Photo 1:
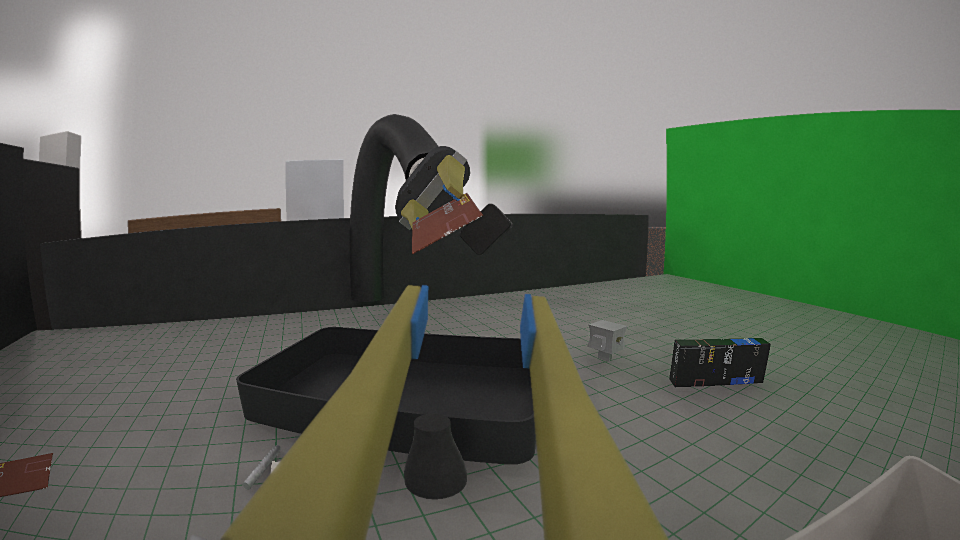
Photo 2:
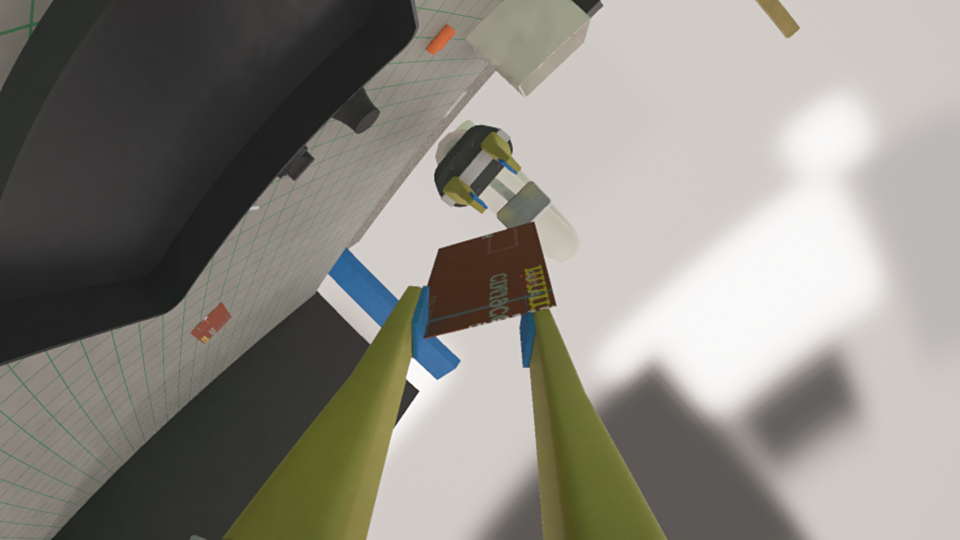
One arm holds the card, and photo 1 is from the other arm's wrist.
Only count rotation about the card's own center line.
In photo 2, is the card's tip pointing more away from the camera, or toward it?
Away

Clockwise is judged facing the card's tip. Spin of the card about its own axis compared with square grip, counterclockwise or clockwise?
Clockwise

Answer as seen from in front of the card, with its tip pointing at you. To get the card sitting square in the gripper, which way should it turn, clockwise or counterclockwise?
Counterclockwise
